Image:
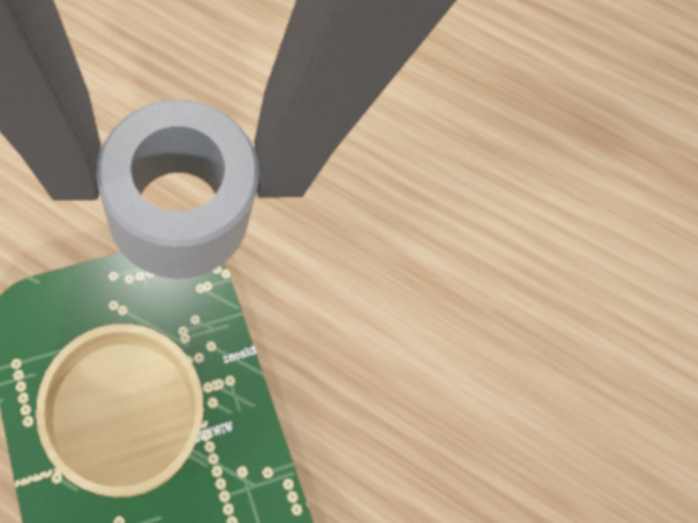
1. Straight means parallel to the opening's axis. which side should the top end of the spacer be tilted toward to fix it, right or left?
right

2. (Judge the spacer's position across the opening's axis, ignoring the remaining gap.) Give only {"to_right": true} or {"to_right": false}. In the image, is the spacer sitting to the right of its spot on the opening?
{"to_right": true}

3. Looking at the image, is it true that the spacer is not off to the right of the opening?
No

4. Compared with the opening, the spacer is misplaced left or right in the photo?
Right

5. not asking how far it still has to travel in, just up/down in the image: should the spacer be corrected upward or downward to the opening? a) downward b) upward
a

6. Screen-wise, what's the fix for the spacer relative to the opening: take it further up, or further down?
Take it further down on the screen.

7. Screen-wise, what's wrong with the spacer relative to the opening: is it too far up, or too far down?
It's too far up on the screen.
